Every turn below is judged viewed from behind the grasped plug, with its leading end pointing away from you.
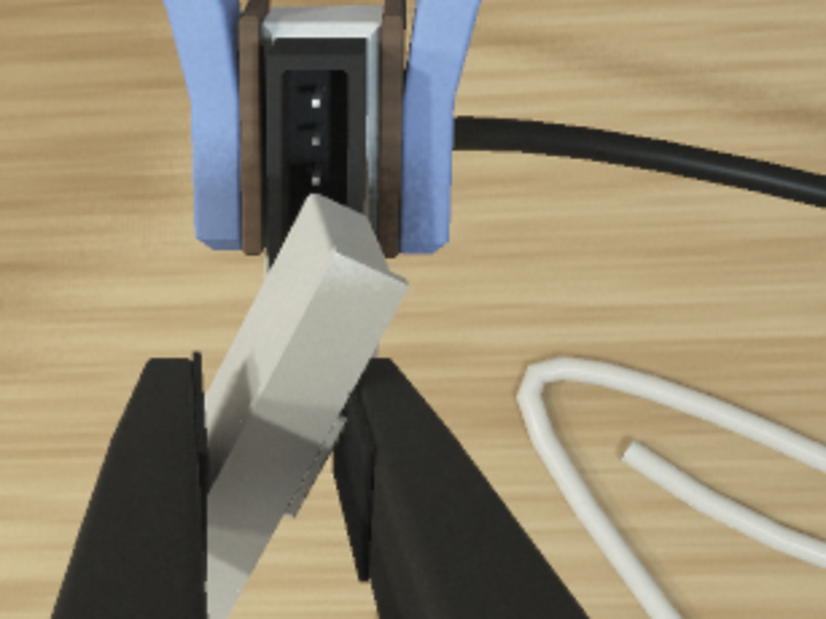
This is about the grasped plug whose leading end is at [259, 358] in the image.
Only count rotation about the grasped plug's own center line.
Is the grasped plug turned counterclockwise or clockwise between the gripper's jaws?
clockwise
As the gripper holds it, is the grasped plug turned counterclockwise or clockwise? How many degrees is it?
clockwise, 25°
